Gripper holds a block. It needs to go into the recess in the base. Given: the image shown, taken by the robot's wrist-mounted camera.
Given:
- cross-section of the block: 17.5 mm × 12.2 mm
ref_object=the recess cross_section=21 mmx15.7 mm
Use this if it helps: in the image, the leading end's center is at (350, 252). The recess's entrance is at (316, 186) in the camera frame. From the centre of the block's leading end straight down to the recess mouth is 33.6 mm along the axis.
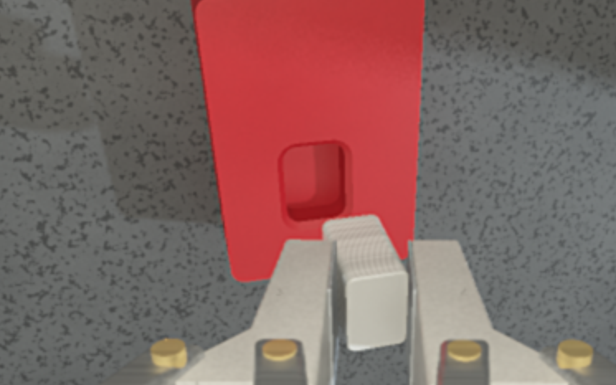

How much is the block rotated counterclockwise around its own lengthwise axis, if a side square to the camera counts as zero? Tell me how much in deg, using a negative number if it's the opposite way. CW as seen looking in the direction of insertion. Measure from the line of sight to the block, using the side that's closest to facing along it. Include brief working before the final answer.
Across its leading end, its midline runs from (323, 255) to (378, 248)
Square to the camera, that would run from (325, 263) to (376, 240)
So it's rolled about 19° clockwise
Answer: -19
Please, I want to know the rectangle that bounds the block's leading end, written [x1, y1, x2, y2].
[321, 213, 378, 289]
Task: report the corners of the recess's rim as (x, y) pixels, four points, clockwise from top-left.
(282, 151), (346, 144), (347, 219), (288, 226)
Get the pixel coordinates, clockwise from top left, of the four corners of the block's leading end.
(321, 220), (378, 213), (377, 281), (324, 289)
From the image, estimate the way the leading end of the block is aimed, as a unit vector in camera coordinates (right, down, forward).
[-0.26, -0.58, 0.77]
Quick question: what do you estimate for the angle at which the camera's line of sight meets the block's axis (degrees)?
35
